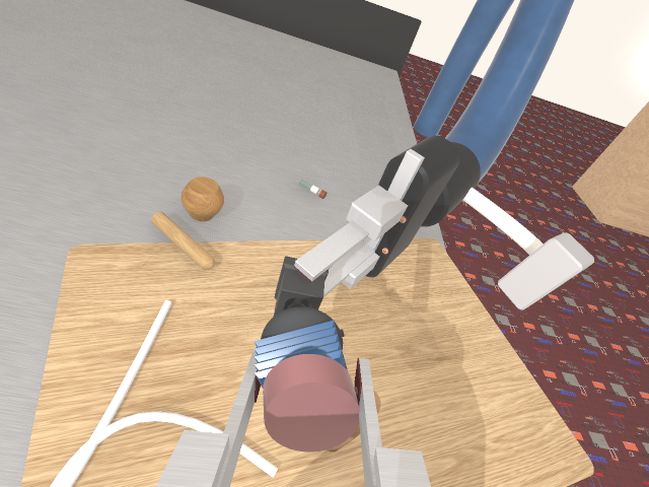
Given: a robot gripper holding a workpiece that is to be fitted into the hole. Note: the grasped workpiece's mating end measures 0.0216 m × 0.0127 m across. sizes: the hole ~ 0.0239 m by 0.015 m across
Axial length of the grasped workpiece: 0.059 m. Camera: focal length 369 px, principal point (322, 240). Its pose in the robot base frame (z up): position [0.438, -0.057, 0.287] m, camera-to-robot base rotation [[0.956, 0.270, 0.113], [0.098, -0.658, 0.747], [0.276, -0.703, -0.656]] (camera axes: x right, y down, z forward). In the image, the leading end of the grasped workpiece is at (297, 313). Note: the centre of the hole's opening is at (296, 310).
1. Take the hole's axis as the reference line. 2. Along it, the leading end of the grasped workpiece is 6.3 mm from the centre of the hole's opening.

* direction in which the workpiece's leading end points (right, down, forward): [-0.16, -0.59, 0.79]
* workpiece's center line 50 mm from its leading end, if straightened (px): (285, 408)
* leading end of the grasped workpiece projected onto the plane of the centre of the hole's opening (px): (299, 303)
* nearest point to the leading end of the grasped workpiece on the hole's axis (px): (295, 319)
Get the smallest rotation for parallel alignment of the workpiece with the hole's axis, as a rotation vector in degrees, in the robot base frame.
[12, 1, -10]
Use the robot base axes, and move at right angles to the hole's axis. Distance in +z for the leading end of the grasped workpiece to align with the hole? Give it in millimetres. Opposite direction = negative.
-7
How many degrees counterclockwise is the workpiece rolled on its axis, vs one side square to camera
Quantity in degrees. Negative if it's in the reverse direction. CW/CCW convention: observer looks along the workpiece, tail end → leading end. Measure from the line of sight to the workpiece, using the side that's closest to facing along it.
7.8
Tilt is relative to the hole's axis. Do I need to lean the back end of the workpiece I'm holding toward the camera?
No.
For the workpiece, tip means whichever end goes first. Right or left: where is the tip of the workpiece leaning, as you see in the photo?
left
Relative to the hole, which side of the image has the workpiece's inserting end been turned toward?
Left
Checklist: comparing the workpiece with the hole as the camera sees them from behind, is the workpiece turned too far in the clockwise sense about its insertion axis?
No
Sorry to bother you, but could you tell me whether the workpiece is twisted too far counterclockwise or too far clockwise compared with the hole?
Counterclockwise
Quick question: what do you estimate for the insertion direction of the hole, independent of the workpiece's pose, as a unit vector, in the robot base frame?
[-0.05, 1.00, 0.06]
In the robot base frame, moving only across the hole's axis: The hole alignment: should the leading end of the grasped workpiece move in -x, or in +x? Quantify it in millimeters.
0 mm
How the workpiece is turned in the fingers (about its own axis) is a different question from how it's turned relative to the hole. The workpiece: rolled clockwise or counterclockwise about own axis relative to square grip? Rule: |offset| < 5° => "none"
counterclockwise
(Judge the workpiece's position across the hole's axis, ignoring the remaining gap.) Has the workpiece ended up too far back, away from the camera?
No
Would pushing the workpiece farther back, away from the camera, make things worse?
No
